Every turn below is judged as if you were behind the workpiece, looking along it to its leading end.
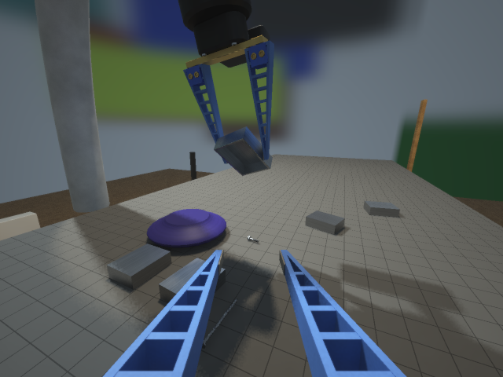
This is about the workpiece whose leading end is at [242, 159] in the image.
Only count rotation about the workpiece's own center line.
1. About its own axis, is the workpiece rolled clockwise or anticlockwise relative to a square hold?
Clockwise
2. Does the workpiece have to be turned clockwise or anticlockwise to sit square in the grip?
Anticlockwise
